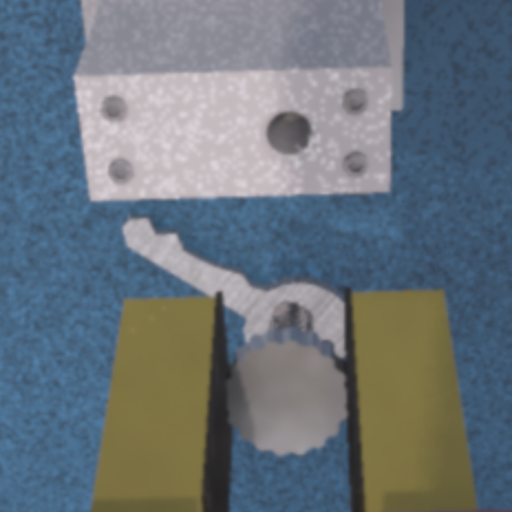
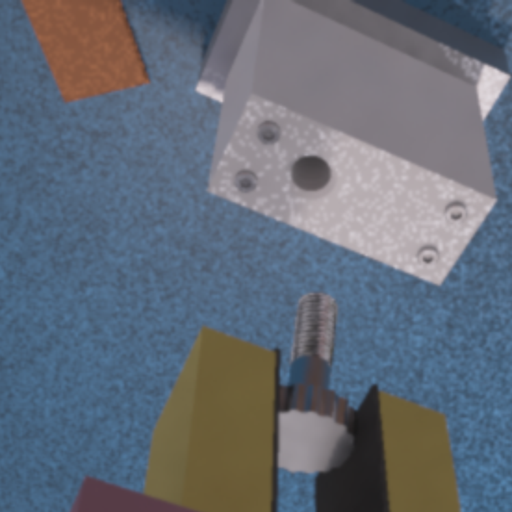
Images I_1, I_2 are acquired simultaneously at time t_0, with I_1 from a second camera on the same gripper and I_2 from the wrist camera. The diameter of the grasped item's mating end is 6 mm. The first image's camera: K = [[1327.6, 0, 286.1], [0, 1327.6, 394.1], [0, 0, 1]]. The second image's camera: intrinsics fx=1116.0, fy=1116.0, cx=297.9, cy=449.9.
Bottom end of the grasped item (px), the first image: (291, 320)
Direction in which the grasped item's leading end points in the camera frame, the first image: [0.03, -0.41, 0.91]
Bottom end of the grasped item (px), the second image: (318, 304)
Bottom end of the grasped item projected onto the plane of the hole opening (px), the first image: (291, 169)
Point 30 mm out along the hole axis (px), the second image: (306, 274)
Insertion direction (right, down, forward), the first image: [0.00, -0.58, 0.82]
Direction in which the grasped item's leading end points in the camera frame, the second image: [0.10, -0.81, 0.57]
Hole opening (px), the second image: (310, 176)
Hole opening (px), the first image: (289, 136)

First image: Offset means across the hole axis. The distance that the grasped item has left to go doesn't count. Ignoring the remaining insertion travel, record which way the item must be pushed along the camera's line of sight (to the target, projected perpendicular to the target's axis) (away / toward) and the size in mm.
Toward, 6 mm

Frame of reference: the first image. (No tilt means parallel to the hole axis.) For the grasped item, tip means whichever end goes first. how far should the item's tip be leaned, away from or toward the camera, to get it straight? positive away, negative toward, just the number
-11°

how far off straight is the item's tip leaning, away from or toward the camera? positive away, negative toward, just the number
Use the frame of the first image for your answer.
+11°
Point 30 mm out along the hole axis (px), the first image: (289, 227)

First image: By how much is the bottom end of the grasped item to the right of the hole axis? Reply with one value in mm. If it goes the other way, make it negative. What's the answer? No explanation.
0

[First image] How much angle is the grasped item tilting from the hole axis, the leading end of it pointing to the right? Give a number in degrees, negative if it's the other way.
1
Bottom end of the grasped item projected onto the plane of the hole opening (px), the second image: (323, 150)
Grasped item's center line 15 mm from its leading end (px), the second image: (308, 384)

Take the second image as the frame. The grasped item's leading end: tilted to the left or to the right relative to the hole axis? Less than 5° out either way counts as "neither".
neither

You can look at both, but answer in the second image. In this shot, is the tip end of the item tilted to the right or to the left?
It's tilted to the right.
